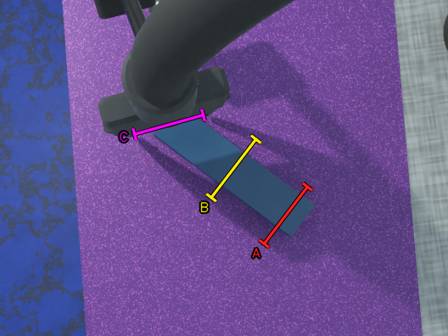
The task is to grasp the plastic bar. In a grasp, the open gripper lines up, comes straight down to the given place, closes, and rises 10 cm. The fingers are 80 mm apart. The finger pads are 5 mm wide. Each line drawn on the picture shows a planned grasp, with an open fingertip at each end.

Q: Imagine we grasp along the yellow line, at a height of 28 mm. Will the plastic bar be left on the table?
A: Yes
